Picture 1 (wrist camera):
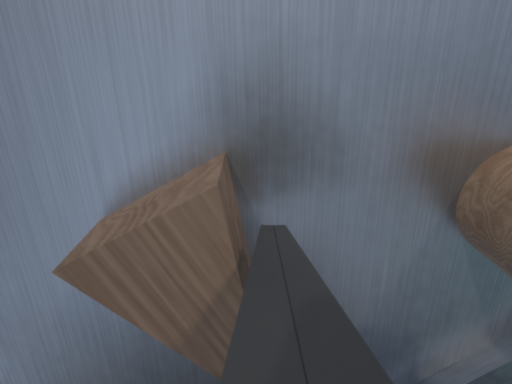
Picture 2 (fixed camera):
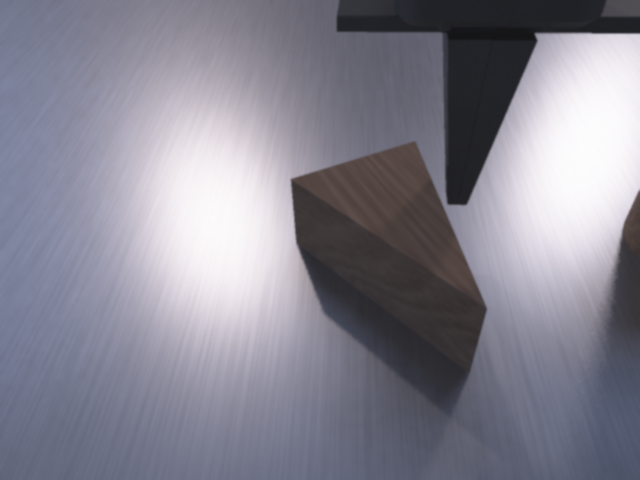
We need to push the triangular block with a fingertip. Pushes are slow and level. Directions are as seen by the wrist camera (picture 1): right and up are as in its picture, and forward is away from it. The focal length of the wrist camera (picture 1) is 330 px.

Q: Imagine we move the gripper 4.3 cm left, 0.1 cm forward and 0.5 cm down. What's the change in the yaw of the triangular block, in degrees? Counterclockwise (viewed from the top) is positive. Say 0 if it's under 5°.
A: 38
